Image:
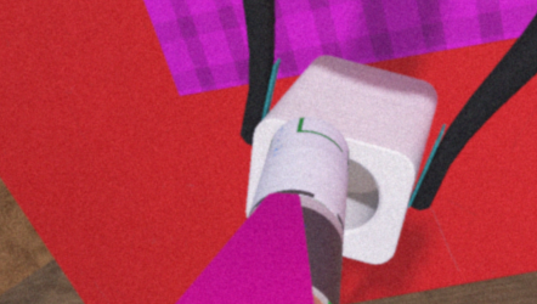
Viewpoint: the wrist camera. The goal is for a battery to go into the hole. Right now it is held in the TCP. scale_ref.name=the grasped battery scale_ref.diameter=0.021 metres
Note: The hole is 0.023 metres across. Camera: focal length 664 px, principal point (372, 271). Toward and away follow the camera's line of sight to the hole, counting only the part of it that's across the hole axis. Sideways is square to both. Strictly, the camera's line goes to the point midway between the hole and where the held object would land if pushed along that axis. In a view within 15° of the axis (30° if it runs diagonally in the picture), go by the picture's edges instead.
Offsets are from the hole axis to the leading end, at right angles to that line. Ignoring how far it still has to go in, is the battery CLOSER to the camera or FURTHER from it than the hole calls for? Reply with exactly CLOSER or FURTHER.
CLOSER
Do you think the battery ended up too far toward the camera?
Yes
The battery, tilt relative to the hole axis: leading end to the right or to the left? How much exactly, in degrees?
10 degrees left
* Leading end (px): (309, 154)
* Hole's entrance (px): (338, 196)
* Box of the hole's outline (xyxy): [298, 159, 378, 232]
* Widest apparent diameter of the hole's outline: 82 px
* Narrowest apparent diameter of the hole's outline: 70 px
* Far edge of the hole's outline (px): (321, 226)
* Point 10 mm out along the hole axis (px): (329, 214)
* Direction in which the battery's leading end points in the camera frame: [0.00, -0.57, 0.82]
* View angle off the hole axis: 31 degrees
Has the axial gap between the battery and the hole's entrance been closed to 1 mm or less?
No
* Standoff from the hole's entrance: 5.8 mm
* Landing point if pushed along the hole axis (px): (315, 145)
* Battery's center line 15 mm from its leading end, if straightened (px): (293, 179)
